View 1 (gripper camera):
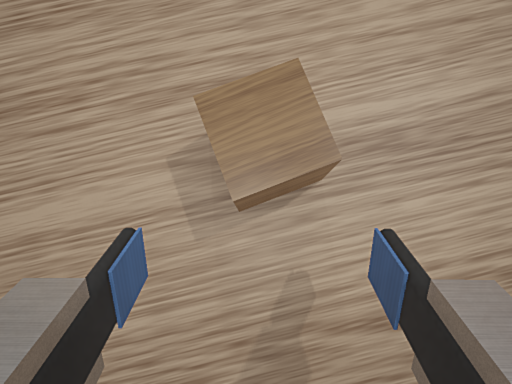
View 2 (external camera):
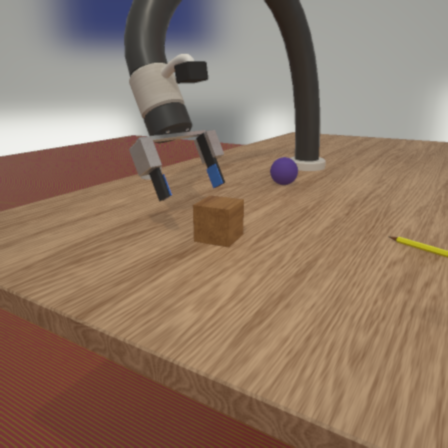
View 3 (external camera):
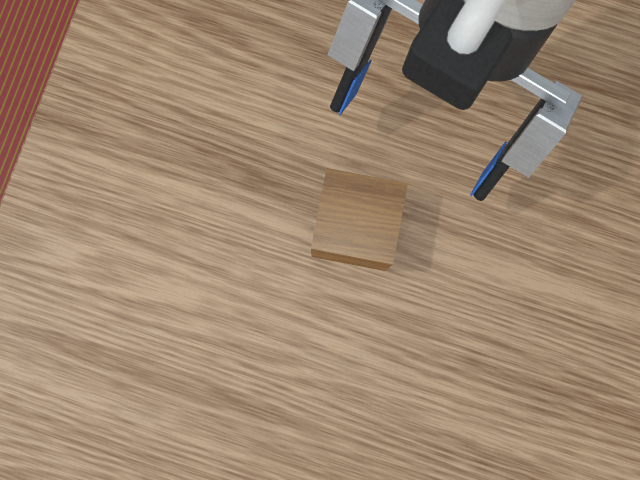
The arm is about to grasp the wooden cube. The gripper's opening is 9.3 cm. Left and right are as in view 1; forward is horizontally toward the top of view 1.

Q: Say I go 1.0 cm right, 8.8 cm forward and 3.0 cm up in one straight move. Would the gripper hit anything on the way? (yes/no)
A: no
